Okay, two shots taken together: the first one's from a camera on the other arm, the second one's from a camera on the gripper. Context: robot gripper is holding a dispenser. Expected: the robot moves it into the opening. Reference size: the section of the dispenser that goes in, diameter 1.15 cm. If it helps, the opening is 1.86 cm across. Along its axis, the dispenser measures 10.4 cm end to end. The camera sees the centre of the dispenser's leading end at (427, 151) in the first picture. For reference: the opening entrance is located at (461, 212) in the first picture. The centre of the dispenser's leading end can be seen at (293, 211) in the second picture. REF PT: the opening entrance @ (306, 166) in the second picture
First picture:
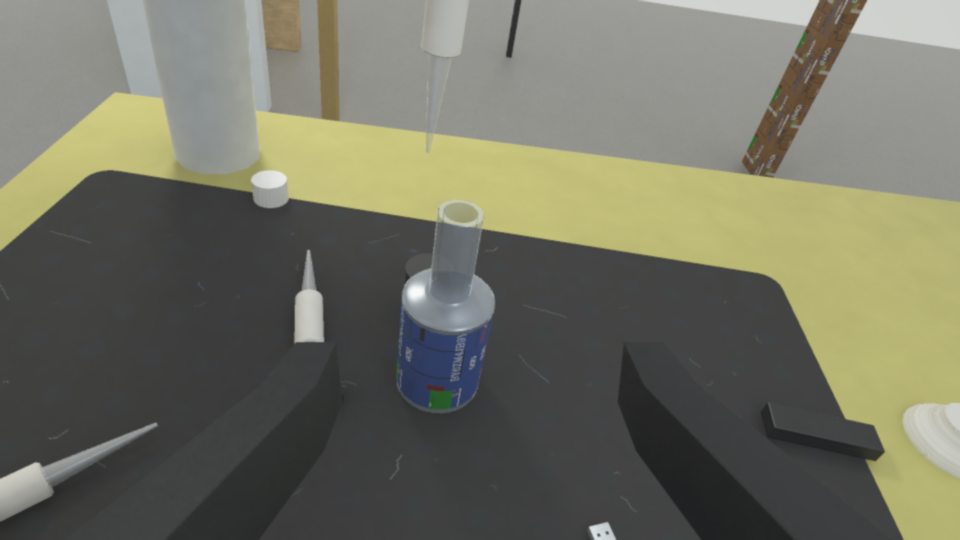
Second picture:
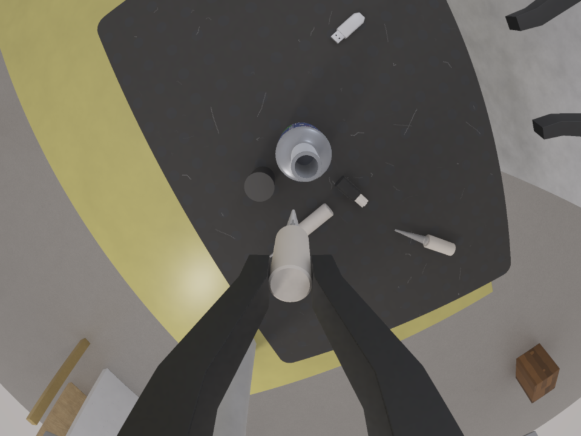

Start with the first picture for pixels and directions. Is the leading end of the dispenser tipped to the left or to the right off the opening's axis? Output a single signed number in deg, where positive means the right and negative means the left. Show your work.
Leading end at (427, 151)
50 mm back along its center line: (439, 59)
If it were straight, that would be at (436, 58)
The difference has a component of 3.7 px to the right
At about 2.11 px/mm, that's 3.7 / 2.11 = 1.8 mm
Its tail end leans asin(1.8 / 50) = 2° that way, so its leading end points to the left
Answer: -2
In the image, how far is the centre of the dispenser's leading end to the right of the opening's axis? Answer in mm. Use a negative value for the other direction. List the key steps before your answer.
Leading end at (427, 151), opening at (461, 212)
Gap along the axis ≈ 20.4 mm
Pushed straight in, it lands at (424, 184)
Its miss has a component of 39.2 px to the left
Scale that way ≈ 1.85 px/mm
Offset = 39.2 / 1.85 = 21.2 mm
Answer: -21.2
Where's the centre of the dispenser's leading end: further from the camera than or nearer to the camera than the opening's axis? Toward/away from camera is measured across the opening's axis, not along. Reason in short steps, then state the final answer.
Leading end at (427, 151), opening at (461, 212)
Gap along the axis ≈ 20.4 mm
Pushed straight in, it lands at (424, 184)
Its miss has a component of 23.6 px further from the camera
Scale that way ≈ 1.02 px/mm
Offset = 23.6 / 1.02 = 23.1 mm
Answer: further
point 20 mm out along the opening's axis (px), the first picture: (465, 180)
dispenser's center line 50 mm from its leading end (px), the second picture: (292, 237)
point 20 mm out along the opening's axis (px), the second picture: (307, 172)
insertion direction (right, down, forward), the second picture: [0.01, -0.36, 0.93]
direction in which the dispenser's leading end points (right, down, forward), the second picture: [0.02, -0.33, 0.94]
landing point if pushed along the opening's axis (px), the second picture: (293, 202)
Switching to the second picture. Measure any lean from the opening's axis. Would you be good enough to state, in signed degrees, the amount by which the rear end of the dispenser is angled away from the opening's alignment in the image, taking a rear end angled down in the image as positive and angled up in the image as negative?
-2°
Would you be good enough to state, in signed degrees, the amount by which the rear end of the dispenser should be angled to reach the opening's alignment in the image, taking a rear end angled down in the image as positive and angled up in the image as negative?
+2°
